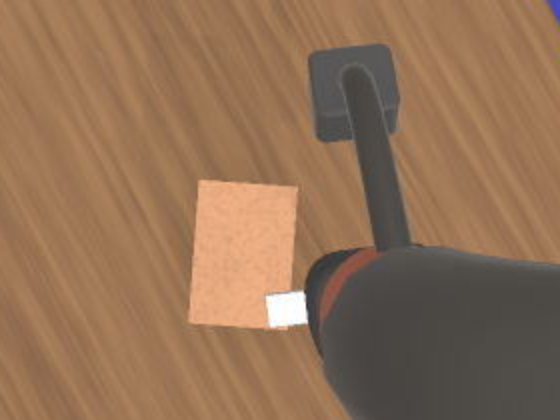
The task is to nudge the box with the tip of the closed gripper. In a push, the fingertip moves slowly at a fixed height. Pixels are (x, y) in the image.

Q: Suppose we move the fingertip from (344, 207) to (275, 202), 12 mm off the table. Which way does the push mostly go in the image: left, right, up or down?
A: left

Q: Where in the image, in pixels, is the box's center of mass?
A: (244, 258)

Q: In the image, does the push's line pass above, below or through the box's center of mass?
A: Above it

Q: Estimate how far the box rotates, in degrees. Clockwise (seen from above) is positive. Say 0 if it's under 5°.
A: -33
